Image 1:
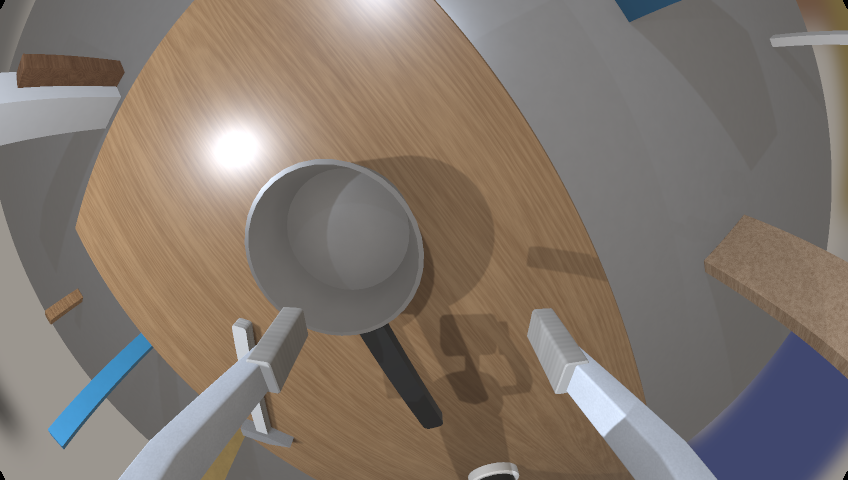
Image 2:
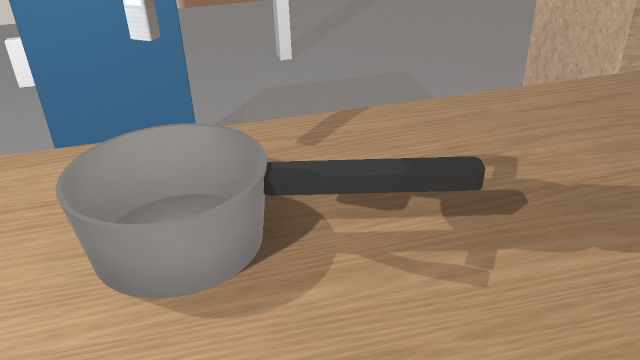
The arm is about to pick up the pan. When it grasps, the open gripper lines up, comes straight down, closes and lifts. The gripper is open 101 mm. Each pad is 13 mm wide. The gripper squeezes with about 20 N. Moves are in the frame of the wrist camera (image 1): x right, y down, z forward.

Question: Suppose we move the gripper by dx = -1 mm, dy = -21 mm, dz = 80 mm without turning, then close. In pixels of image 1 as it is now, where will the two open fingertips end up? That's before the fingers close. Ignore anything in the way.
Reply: (346, 262) and (490, 263)

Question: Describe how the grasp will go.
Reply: The fingers miss it, and close on air.

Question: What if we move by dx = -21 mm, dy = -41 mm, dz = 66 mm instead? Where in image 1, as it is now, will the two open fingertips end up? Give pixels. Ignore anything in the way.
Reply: (312, 234) and (464, 235)

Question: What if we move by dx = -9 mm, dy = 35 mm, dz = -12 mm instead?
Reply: (287, 400) and (512, 406)

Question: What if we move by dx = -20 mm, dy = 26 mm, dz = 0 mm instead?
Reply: (275, 370) and (484, 379)
